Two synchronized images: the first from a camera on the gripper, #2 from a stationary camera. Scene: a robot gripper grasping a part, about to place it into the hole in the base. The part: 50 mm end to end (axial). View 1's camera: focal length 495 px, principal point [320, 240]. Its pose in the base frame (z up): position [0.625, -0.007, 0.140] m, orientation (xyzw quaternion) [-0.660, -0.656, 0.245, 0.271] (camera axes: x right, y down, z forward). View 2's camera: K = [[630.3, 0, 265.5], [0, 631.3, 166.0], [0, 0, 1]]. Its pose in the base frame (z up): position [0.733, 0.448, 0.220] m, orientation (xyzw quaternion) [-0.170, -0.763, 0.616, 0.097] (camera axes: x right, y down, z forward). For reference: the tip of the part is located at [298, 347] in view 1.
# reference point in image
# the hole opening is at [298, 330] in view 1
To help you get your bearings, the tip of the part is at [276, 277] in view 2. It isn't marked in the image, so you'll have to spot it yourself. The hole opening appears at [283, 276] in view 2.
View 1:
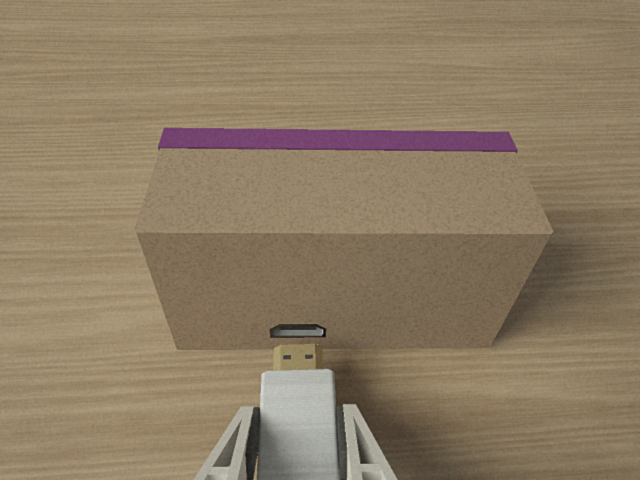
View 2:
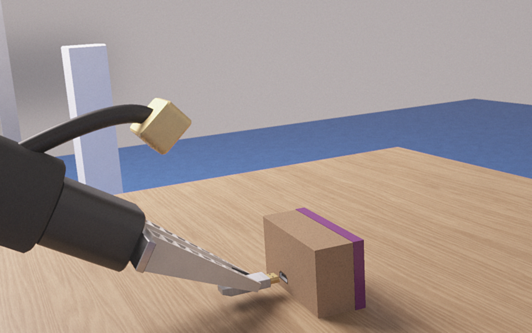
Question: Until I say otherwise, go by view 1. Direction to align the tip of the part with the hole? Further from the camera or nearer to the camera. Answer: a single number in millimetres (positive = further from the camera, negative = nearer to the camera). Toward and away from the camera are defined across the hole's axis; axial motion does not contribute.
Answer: 1.3
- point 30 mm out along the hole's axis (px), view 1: [297, 429]
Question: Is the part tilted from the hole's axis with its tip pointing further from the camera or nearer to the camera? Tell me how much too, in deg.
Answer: 0°
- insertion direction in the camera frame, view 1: [-0.03, -0.73, 0.68]
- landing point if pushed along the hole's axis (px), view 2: [283, 275]
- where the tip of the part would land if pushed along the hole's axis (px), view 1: [298, 328]
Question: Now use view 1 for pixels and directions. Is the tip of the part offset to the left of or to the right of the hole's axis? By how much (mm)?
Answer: 0.1 mm right
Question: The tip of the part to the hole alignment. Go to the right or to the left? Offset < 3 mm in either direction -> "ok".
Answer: ok
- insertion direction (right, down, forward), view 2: [0.92, -0.14, 0.36]
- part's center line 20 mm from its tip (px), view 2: [254, 282]
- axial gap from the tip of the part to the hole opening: 6.5 mm
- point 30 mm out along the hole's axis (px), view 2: [250, 284]
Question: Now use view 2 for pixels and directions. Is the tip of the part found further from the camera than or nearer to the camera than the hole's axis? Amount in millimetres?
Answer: 0.6 mm nearer
